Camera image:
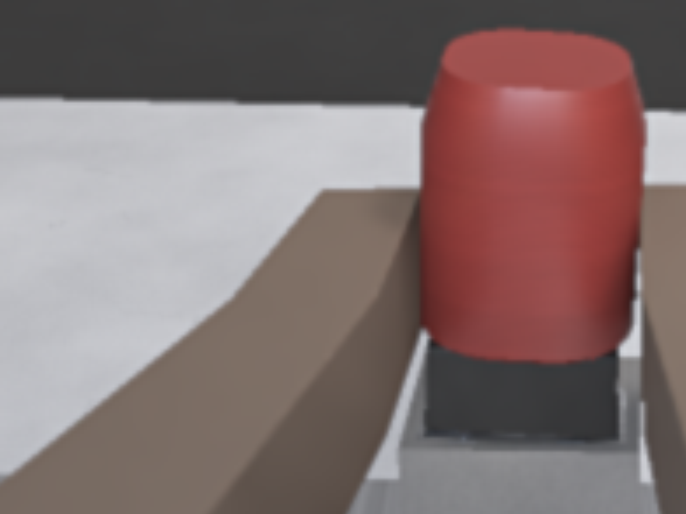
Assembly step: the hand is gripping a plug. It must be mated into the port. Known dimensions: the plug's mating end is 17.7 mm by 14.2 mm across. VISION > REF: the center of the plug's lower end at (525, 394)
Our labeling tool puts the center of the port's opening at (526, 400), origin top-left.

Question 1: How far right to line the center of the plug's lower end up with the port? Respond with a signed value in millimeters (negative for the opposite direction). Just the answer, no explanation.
0.1
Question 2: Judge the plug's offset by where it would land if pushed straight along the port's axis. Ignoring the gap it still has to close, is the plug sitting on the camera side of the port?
Yes
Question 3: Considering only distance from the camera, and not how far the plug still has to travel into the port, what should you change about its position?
Move it farther from the camera
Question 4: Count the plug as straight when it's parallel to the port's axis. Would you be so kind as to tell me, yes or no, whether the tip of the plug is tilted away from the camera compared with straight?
Yes
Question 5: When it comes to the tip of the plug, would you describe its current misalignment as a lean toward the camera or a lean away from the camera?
Away
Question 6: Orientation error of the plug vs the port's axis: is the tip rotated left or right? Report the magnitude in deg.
left, 2 degrees
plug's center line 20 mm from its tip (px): (531, 208)
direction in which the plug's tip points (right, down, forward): [-0.06, 0.91, 0.40]
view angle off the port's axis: 61 degrees
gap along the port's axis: 1.8 mm
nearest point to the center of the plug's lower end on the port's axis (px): (526, 384)
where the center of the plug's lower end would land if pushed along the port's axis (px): (525, 410)
